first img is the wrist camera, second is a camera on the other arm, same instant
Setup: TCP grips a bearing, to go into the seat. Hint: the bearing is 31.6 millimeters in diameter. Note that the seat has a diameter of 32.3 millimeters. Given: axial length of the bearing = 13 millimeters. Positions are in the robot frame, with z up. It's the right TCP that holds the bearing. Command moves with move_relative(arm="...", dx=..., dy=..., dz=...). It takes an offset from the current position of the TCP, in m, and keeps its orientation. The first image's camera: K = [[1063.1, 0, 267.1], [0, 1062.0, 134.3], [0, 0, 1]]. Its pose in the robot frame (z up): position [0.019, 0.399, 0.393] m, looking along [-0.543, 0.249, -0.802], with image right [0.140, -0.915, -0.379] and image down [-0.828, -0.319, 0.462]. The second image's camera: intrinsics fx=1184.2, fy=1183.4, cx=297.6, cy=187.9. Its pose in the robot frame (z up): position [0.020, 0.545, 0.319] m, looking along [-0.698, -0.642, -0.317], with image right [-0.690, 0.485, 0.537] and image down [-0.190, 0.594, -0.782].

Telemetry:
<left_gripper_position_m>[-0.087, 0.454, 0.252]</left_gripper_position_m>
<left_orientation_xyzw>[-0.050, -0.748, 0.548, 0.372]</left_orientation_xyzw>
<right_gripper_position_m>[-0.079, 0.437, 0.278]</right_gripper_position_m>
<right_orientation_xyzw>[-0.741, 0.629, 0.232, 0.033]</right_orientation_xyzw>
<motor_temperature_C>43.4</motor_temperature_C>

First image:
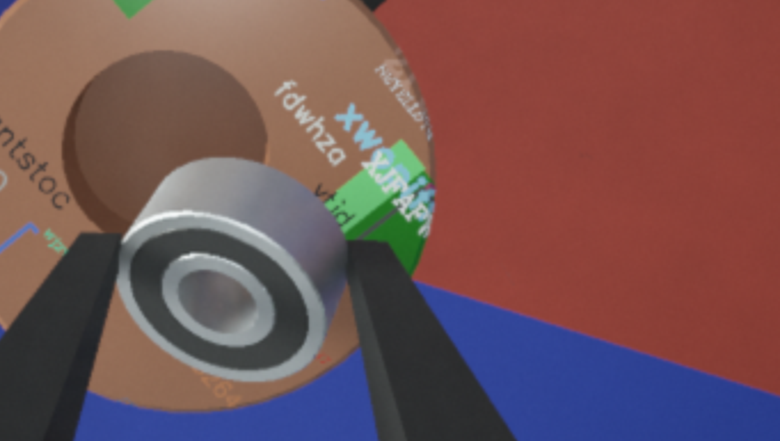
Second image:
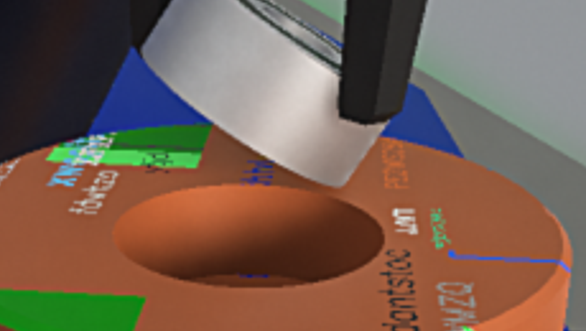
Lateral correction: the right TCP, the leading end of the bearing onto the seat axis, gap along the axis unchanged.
move_relative(arm="right", dx=0.009, dy=0.015, dz=0.001)

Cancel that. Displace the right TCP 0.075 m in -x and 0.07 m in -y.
move_relative(arm="right", dx=-0.075, dy=-0.070, dz=0.000)

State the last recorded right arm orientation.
[-0.741, 0.629, 0.232, 0.033]
